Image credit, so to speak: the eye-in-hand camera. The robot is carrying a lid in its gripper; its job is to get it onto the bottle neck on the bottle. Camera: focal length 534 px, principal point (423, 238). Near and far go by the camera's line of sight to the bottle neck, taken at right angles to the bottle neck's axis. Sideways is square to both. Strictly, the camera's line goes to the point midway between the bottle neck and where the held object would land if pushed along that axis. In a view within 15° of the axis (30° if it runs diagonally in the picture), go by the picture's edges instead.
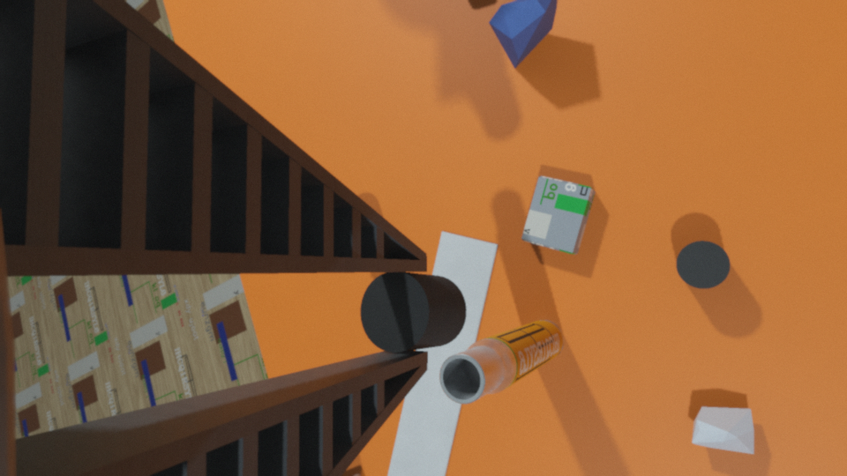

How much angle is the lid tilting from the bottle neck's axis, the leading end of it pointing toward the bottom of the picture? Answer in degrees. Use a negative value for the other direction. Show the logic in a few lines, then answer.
Leading end at (434, 310)
20 mm back along its center line: (394, 311)
If it were straight, that would be at (397, 316)
The difference has a component of 6.0 px toward the top of the picture
At about 4.38 px/mm, that's 6.0 / 4.38 = 1.4 mm
Its tail end leans asin(1.4 / 20) = 4° that way, so its leading end points toward the bottom of the picture
=> 4
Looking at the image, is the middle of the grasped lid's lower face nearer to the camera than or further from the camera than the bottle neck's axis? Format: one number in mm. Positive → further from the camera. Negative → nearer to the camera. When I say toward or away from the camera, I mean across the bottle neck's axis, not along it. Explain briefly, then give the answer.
Leading end at (434, 310), bottle neck at (461, 379)
Gap along the axis ≈ 23.8 mm
Pushed straight on, it lands at (468, 305)
Its miss has a component of 29.7 px nearer to the camera
Scale that way ≈ 3.04 px/mm
Offset = 29.7 / 3.04 = 9.8 mm
=> -9.8
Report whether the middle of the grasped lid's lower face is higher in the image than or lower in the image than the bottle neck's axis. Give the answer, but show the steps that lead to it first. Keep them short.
Leading end at (434, 310), bottle neck at (461, 379)
Gap along the axis ≈ 23.8 mm
Pushed straight on, it lands at (468, 305)
Its miss has a component of 68.0 px toward the top of the picture
Scale that way ≈ 3.38 px/mm
Offset = 68.0 / 3.38 = 20.1 mm
=> higher
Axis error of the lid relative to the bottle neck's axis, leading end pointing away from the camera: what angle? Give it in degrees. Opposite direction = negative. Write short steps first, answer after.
Leading end at (434, 310)
20 mm back along its center line: (394, 311)
If it were straight, that would be at (397, 316)
The difference has a component of 1.0 px further from the camera
At about 3.81 px/mm, that's 1.0 / 3.81 = 0.3 mm
Its tail end leans asin(0.3 / 20) = 1° that way, so its leading end points nearer to the camera
=> -1
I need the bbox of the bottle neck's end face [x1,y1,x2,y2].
[438, 353, 484, 404]
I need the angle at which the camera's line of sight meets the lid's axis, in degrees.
28
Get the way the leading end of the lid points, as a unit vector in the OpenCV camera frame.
[0.48, 0.11, 0.87]
